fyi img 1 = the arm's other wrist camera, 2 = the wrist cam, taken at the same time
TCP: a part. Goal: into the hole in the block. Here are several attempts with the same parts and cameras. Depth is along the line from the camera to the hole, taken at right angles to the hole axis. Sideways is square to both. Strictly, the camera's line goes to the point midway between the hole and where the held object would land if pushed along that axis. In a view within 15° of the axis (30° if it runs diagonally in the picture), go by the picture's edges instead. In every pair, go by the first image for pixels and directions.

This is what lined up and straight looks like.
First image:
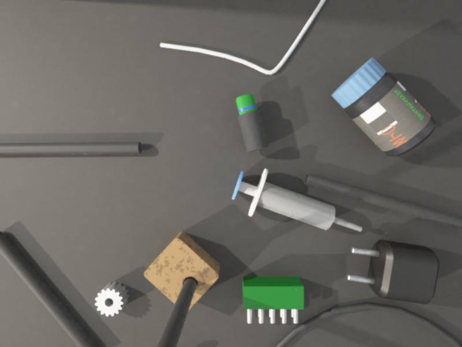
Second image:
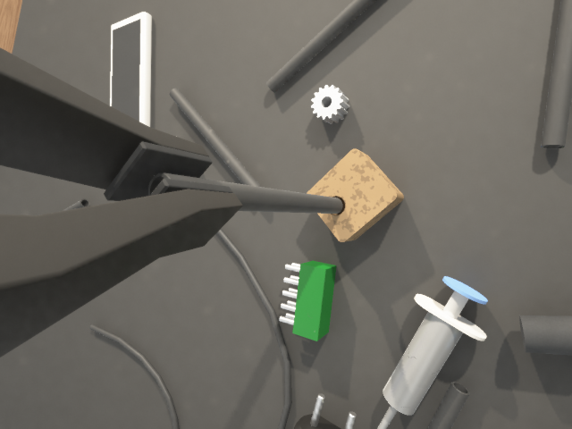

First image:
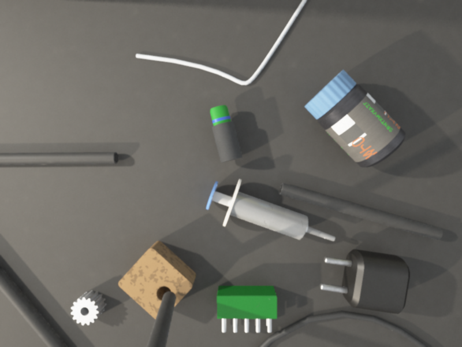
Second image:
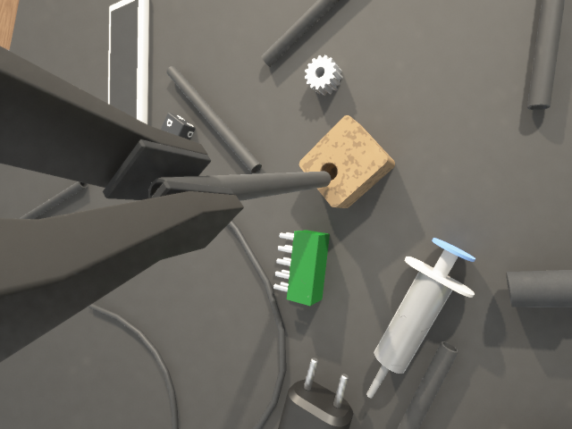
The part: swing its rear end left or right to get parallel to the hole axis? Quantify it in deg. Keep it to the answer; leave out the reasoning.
4° left

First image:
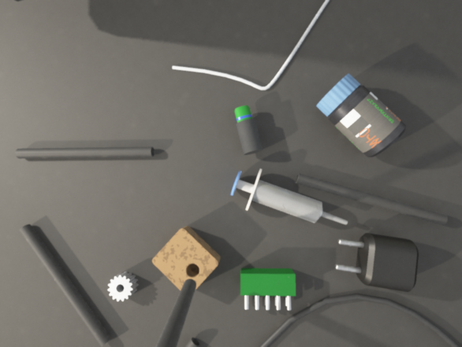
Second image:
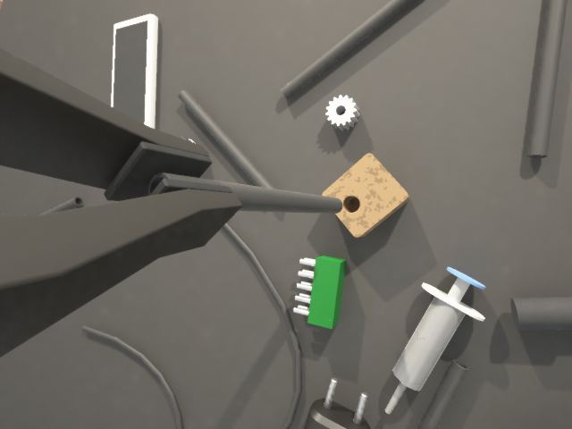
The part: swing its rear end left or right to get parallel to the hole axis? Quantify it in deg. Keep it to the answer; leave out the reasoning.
2° left

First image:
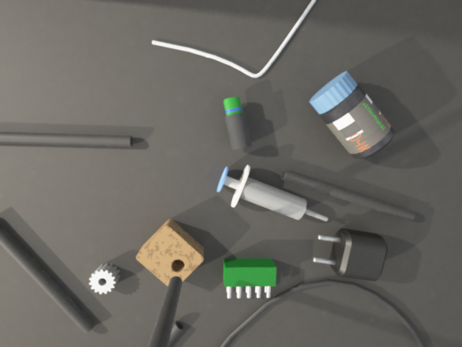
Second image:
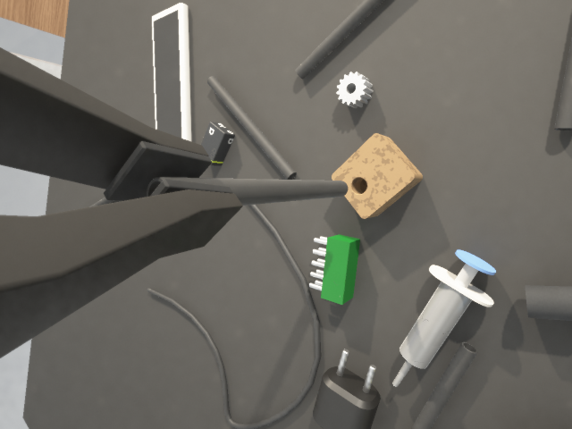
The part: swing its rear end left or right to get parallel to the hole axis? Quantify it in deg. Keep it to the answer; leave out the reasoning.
1° right
